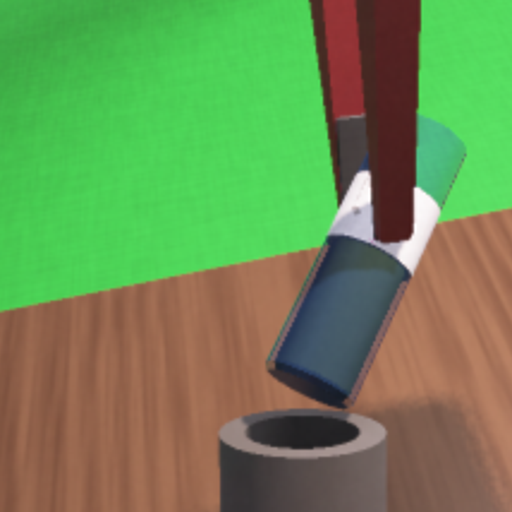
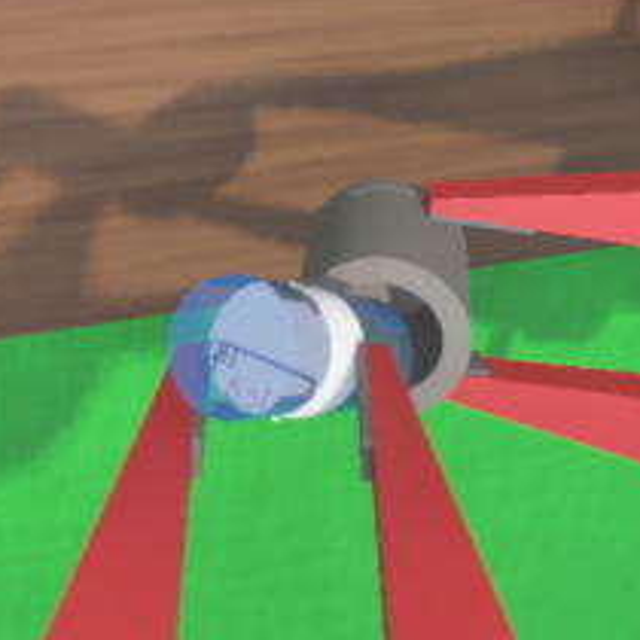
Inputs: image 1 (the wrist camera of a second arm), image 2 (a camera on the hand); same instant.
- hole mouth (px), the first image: (302, 431)
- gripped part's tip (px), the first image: (306, 389)
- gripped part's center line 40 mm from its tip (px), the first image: (405, 178)
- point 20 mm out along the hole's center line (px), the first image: (301, 306)
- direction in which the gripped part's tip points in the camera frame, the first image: [-0.43, 0.86, -0.29]
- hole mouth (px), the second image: (380, 339)
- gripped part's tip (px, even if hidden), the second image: (361, 352)
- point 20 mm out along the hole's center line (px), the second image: (375, 420)
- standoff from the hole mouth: 6 mm
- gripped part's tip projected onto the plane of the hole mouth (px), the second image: (363, 330)
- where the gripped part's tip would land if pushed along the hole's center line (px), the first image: (307, 426)
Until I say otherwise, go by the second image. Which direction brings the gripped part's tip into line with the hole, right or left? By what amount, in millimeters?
right, 3 mm
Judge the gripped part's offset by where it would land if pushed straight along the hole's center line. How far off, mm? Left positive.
3 mm
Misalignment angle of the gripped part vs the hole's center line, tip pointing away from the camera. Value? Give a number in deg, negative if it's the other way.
31
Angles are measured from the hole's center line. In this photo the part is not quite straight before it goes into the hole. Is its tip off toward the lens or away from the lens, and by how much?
Away from the lens, 31°
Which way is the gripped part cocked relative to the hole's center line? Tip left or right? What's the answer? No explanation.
right
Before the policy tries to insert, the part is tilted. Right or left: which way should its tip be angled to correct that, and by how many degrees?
Left, 17 degrees
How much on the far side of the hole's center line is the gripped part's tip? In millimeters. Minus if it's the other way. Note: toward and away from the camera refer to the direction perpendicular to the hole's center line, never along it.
-1
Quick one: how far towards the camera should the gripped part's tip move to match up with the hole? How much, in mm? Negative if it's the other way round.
-1
